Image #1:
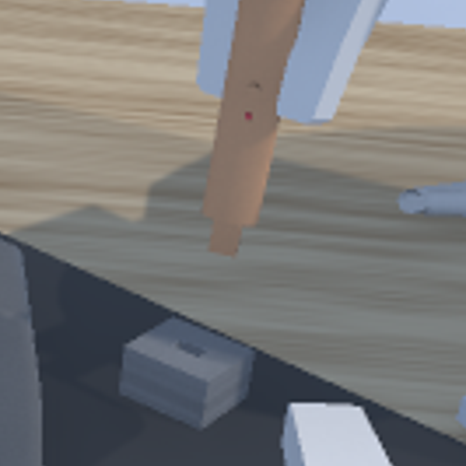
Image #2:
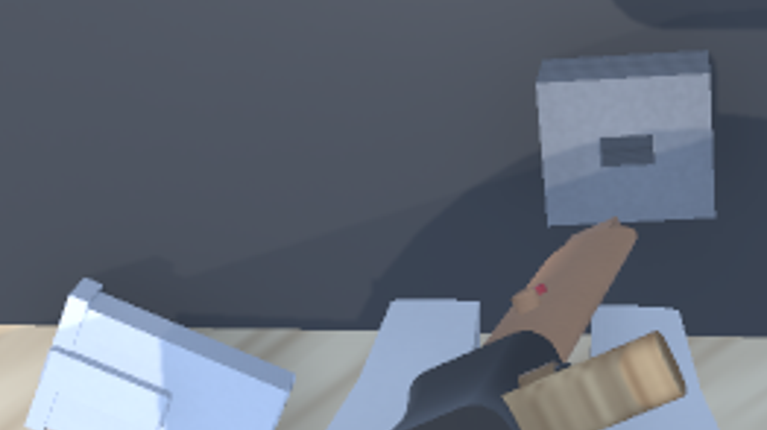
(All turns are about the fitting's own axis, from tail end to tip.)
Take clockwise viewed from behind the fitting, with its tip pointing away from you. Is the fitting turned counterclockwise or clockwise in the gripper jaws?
counterclockwise
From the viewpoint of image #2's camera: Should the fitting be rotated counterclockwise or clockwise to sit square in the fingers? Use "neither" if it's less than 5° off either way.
clockwise
